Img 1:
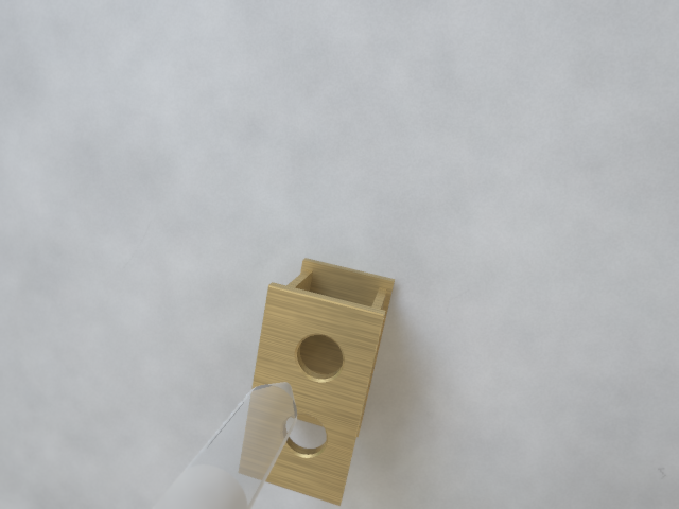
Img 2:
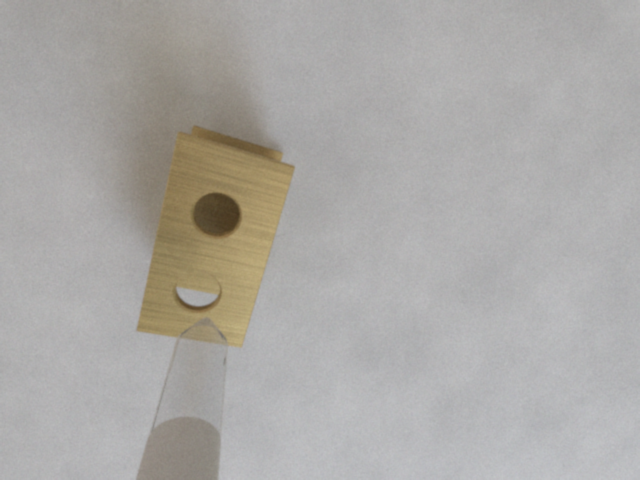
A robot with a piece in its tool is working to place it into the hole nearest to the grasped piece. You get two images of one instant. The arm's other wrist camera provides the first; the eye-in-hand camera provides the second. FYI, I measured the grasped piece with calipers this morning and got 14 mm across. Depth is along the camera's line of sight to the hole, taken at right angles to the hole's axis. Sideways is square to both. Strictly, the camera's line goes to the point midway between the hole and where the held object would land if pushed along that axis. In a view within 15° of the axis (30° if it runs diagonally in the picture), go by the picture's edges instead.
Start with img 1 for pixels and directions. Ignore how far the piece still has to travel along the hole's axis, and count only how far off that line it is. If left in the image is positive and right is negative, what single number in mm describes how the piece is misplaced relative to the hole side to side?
+3.9 mm

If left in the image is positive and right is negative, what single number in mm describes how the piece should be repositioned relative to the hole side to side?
-3.9 mm

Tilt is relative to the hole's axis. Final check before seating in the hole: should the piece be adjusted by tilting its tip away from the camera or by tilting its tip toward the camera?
It should be adjusted by tilting its tip 2° toward the camera.

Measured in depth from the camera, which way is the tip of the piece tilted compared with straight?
Away from the camera

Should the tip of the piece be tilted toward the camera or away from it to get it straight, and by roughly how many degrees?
Toward the camera, 2°

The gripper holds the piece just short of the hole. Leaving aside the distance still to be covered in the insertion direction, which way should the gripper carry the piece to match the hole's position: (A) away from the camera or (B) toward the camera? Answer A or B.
B

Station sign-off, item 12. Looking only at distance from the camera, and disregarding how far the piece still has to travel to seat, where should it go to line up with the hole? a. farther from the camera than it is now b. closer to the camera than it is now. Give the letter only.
b

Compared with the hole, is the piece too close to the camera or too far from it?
Too far
